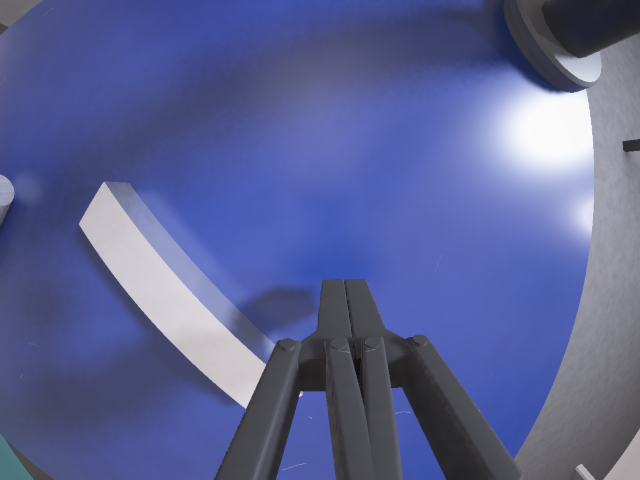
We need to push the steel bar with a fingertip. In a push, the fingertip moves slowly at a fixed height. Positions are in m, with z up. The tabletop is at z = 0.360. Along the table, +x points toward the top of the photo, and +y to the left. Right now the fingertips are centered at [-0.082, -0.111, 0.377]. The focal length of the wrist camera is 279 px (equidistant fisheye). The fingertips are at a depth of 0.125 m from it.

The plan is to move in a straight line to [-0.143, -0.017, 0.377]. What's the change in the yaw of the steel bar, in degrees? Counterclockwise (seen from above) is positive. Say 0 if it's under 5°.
-47
